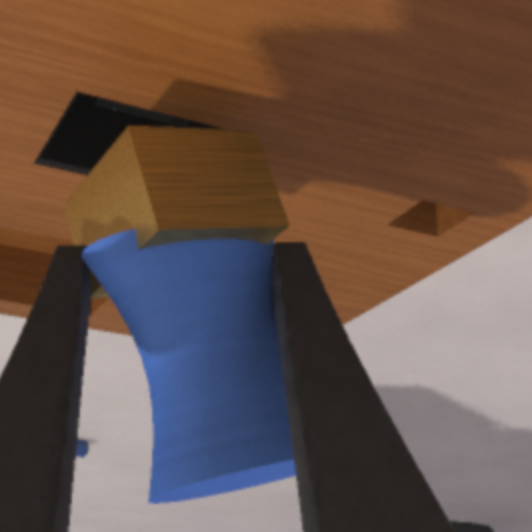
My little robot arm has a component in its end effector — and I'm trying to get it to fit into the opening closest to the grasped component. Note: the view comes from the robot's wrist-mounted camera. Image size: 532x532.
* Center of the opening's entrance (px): [126, 147]
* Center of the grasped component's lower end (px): [158, 165]
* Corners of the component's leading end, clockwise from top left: [128, 125], [251, 130], [182, 199], [67, 200]
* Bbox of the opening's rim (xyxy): [39, 95, 220, 190]
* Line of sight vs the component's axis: 65°
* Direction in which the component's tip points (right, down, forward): [-0.27, -0.92, 0.29]
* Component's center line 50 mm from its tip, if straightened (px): [143, 476]
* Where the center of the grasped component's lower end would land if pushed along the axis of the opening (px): [160, 124]
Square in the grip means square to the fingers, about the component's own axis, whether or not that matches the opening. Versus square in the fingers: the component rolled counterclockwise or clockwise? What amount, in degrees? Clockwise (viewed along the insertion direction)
Clockwise, 30°
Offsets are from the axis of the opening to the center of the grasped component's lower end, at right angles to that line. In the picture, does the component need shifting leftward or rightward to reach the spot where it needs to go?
It needs shifting leftward.
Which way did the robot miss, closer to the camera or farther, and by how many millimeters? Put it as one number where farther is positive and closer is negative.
-8 mm
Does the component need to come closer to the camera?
No.
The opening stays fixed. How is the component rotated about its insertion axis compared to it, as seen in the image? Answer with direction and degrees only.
clockwise 7 degrees
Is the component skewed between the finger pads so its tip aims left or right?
Left
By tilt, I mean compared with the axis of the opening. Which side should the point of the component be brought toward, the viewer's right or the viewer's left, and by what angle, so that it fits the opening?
The viewer's right, 18°
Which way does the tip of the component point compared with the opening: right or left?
Left
